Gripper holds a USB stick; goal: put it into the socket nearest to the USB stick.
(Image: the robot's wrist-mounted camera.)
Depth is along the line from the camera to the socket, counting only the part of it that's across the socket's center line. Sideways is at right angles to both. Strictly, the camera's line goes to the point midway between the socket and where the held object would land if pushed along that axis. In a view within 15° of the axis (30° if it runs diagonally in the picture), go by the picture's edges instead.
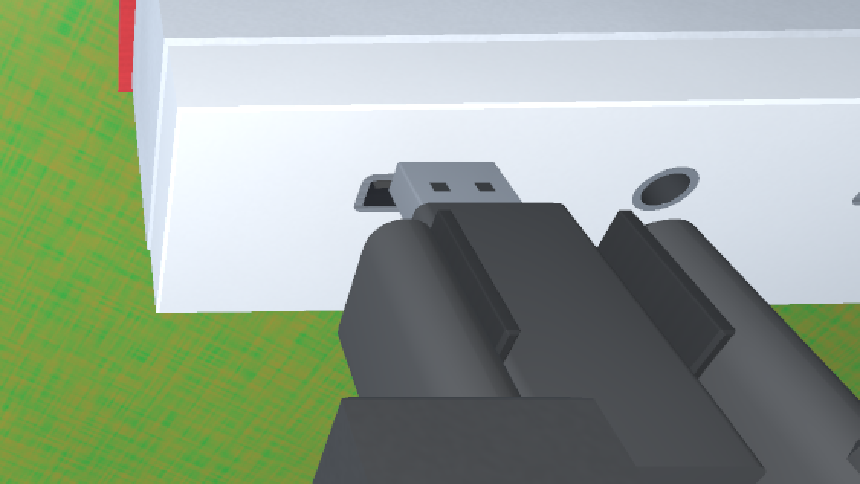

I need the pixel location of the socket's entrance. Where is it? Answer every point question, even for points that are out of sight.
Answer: (411, 192)

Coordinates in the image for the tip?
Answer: (440, 175)

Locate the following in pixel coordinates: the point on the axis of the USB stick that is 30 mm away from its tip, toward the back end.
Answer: (544, 350)

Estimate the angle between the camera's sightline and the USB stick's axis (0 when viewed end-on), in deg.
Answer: 41 deg

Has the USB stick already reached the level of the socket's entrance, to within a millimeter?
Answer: no

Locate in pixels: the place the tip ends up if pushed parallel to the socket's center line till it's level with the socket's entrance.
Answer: (427, 149)

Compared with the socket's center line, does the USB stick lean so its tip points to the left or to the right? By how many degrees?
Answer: left, 4 deg

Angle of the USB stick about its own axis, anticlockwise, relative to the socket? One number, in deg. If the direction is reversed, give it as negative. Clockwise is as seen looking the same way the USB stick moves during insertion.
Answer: 0

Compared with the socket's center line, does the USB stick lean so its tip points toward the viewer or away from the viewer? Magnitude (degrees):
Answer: away, 7 deg

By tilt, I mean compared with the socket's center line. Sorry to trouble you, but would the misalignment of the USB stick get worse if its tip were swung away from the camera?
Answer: Yes

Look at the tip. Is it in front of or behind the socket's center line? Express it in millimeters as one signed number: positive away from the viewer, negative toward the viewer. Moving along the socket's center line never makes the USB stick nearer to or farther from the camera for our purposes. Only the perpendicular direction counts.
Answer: -7

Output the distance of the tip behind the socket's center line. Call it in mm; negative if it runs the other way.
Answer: -7

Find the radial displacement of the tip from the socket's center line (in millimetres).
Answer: 8 mm
